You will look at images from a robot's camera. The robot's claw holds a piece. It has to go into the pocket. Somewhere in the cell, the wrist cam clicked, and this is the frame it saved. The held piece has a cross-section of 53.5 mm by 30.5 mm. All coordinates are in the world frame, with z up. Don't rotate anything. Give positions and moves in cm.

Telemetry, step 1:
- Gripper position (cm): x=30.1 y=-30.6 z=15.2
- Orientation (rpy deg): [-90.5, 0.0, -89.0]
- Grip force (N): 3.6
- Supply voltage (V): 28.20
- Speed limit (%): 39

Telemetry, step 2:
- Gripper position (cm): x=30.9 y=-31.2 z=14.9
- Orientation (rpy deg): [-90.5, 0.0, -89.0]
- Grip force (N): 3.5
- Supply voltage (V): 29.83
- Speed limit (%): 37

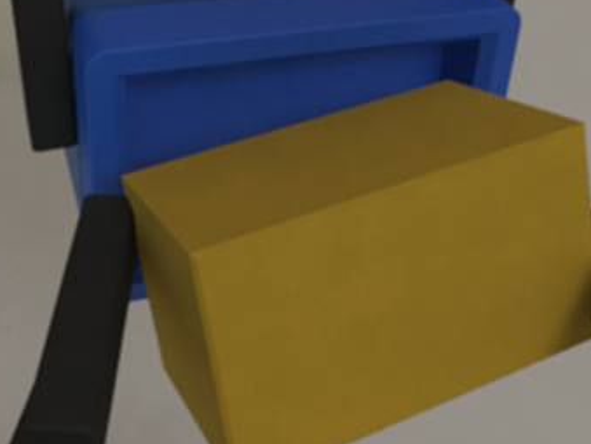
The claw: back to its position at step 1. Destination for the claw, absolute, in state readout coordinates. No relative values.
x=30.1 y=-30.6 z=15.2
